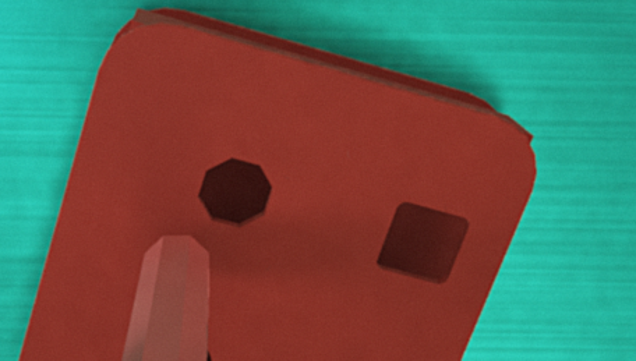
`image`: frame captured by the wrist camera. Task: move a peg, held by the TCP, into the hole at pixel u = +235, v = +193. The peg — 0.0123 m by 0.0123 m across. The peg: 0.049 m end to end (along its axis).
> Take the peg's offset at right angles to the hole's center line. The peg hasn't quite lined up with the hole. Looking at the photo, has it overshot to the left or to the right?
It has overshot to the left.
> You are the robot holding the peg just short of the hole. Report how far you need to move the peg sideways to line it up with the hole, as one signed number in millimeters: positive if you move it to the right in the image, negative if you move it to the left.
+11.4 mm
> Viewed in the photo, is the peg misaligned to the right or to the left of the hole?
Left
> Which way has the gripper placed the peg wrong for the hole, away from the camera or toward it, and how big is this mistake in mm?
Away from the camera, 11.4 mm.
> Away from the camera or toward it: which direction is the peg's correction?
Toward the camera.
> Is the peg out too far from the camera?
Yes
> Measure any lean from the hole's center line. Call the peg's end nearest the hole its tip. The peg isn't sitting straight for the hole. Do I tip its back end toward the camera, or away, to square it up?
Away
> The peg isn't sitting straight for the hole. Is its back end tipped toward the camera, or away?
Toward
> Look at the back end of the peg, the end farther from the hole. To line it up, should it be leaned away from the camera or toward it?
Away
